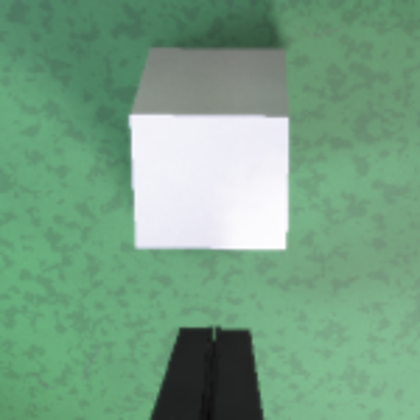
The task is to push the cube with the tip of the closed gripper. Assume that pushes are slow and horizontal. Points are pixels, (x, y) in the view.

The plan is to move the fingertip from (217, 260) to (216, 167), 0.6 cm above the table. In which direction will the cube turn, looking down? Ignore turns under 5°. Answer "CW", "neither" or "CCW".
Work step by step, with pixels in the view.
In the view, it goes mostly up.
The center of mass is at (214, 143). Projected to the push's height, it's at (216, 126).
The push's line passes through the center of mass.
Pushing up, through the center of mass, slides it with almost no turn.
Answer: neither
